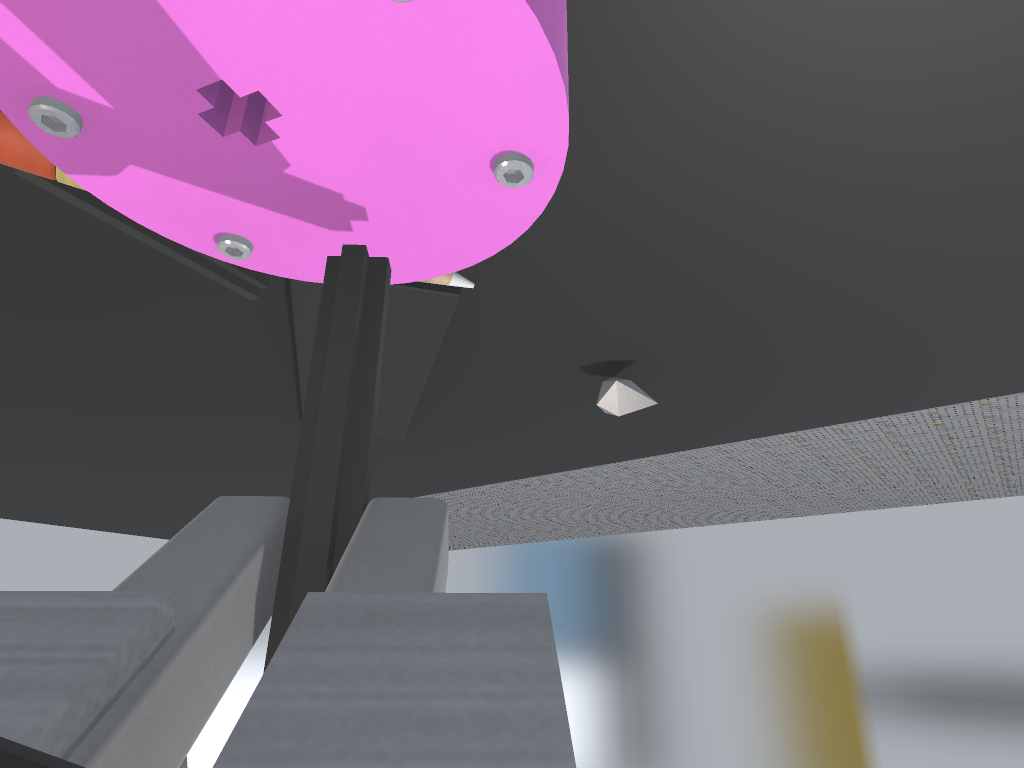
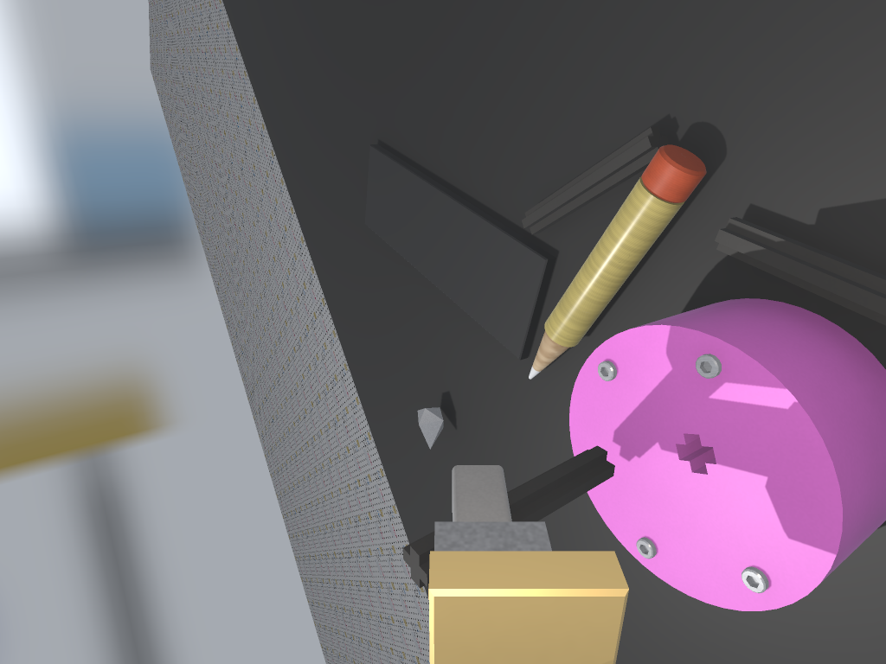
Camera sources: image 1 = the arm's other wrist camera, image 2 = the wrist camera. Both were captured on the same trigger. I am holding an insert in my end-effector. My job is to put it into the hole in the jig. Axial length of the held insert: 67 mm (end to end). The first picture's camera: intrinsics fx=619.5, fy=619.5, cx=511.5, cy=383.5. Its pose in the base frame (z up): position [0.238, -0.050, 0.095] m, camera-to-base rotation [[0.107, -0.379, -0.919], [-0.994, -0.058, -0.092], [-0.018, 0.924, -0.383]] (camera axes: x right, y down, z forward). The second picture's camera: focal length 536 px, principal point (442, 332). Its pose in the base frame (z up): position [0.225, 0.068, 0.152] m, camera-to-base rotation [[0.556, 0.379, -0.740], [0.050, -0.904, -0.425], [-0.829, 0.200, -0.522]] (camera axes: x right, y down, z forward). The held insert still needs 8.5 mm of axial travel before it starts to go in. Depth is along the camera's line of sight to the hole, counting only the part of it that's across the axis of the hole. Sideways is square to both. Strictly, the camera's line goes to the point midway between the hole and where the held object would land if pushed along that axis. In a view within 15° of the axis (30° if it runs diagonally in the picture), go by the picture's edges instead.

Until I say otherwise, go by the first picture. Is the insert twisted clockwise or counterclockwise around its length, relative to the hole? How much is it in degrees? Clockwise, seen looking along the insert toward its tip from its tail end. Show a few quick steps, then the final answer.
Across its tip, its midline runs from (329, 262) to (389, 264)
Matched to the hole, that would run from (335, 270) to (385, 256)
So it's rolled about 25° clockwise
Final answer: 25° clockwise
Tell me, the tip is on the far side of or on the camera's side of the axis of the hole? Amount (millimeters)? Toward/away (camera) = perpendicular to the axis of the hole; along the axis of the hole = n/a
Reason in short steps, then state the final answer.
The first picture: tip at (359, 263), hole at (240, 114)
The second picture: tip at (600, 462), hole at (695, 453)
Let g be the gap along the axis, d the offset away from the first picture's camera, and s the offset to the right in the first picture
s ≈ 20.5 mm
In the first picture it looks 15.5 mm out along the axis: 0.75 g + 0.65 d - 0.09 s = 15.5
In the second picture it looks -10.5 mm across the axis (down is positive): -0.96 d + 0.27 s = -10.5
Solving: g = 8.7 mm, d = 16.7 mm
Final answer: 16.7 mm to the far side
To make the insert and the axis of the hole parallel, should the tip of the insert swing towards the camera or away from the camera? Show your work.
Tip at (359, 263)
50 mm back along its center line: (321, 570)
If it were straight, that would be at (319, 572)
The difference has a component of 2.7 px towards the camera
At about 1.15 px/mm, that's 2.7 / 1.15 = 2.3 mm
Its tail end leans asin(2.3 / 50) = 3° that way, so its tip points away from the camera
Final answer: Towards
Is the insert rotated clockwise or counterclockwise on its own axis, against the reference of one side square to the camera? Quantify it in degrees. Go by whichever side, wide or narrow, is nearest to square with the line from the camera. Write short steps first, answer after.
Across its tip, its midline runs from (329, 262) to (389, 264)
Square to the camera, that would run from (329, 258) to (390, 268)
So it's rolled about 14° counterclockwise
Final answer: 14° counterclockwise
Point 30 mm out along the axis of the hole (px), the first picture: (193, 304)
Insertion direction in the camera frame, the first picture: [0.02, -0.92, 0.38]
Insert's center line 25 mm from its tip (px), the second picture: (541, 495)
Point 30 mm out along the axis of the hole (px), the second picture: (621, 494)
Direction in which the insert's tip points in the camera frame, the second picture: [0.80, -0.23, 0.55]
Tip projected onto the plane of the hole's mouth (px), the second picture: (619, 453)
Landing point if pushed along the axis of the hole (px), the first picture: (365, 221)
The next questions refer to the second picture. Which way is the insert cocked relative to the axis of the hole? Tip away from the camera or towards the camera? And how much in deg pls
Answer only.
1° away
